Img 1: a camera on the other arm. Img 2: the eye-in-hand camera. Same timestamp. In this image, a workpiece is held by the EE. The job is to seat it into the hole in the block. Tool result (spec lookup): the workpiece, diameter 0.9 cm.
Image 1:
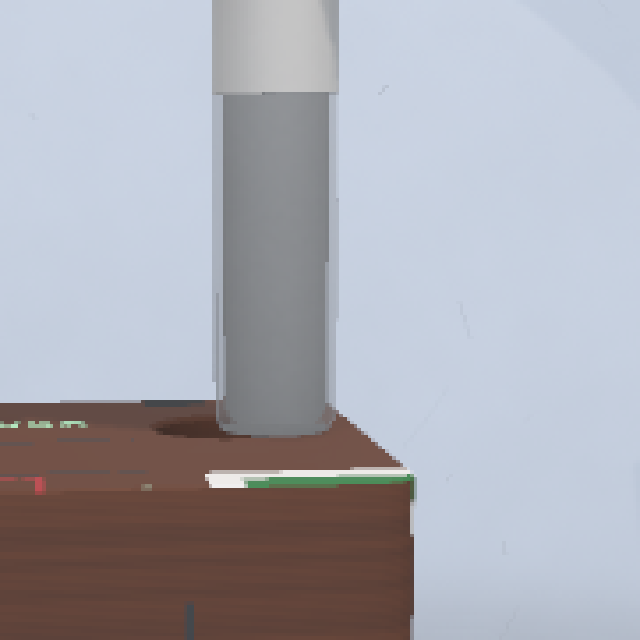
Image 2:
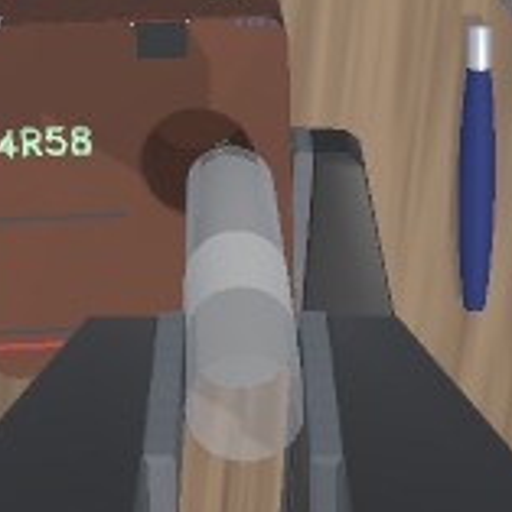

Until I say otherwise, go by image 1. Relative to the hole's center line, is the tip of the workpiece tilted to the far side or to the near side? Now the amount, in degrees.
1° to the far side
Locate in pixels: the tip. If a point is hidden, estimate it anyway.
(275, 427)
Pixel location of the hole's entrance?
(228, 426)
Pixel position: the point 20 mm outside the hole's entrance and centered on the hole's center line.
(227, 158)
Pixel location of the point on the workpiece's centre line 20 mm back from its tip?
(275, 155)
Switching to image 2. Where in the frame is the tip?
(229, 184)
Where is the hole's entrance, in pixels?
(197, 164)
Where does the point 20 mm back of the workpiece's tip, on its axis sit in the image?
(234, 259)
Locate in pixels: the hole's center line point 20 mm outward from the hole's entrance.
(198, 234)
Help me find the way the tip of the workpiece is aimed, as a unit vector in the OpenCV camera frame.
[-0.02, -0.33, 0.95]
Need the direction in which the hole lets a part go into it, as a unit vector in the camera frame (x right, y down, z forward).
[-0.02, -0.32, 0.95]
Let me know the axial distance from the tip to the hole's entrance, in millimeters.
0.2
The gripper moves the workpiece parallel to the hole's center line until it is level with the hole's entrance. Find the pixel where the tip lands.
(229, 183)
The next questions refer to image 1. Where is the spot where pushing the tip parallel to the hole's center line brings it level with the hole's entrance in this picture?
(275, 430)
